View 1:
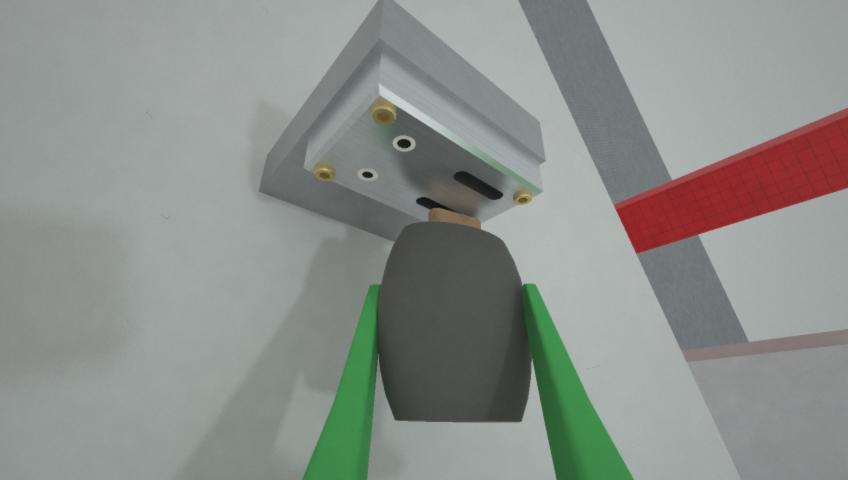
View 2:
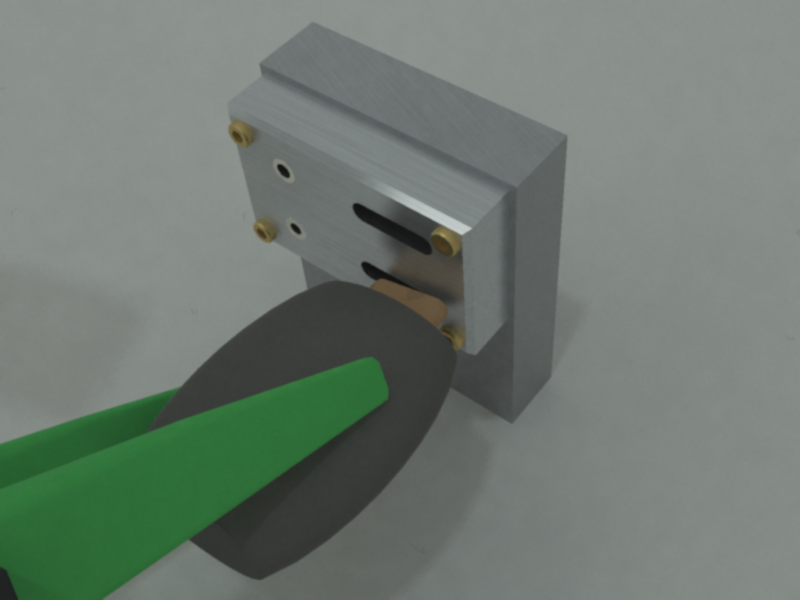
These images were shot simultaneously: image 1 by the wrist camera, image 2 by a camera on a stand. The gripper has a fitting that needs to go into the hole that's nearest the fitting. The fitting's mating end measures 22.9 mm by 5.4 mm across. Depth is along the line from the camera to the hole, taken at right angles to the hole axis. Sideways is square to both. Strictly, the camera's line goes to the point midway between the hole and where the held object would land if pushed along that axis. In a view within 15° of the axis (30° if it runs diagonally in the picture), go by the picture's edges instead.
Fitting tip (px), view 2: (412, 296)
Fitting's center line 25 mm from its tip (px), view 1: (456, 274)

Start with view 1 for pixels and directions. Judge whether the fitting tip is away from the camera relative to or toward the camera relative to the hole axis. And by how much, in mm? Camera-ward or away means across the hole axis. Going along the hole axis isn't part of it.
2.7 mm away

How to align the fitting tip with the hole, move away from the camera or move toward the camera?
Toward
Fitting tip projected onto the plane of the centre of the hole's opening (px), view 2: (417, 291)

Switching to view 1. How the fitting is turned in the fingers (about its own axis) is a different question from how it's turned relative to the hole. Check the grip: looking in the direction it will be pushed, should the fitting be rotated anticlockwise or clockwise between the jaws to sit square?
It should be rotated anticlockwise between the jaws.

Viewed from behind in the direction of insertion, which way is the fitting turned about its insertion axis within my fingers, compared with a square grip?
Clockwise
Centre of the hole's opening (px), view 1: (440, 209)

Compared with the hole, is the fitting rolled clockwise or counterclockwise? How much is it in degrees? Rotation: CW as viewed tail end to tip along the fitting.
14 degrees counterclockwise

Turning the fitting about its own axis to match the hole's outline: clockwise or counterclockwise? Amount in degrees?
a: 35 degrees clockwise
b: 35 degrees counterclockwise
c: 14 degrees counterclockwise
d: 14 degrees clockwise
d
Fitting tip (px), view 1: (455, 216)

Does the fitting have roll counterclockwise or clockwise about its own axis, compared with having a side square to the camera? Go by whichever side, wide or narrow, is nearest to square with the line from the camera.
Clockwise
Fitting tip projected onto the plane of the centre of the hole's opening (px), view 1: (455, 212)
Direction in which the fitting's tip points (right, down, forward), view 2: [0.62, -0.63, 0.47]

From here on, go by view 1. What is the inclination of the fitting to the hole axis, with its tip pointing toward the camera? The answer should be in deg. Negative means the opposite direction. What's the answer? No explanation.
0
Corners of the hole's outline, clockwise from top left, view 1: (412, 201), (422, 195), (466, 216), (456, 221)
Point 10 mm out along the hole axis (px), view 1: (440, 231)
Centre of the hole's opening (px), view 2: (397, 286)
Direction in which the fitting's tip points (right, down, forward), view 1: [0.00, -0.90, 0.43]
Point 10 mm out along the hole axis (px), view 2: (371, 312)
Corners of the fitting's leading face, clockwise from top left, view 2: (377, 276), (444, 300), (449, 316), (382, 292)

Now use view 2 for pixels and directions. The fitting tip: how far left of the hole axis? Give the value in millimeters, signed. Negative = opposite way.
-4.2

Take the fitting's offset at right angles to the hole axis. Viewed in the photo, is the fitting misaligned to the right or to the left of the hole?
Right
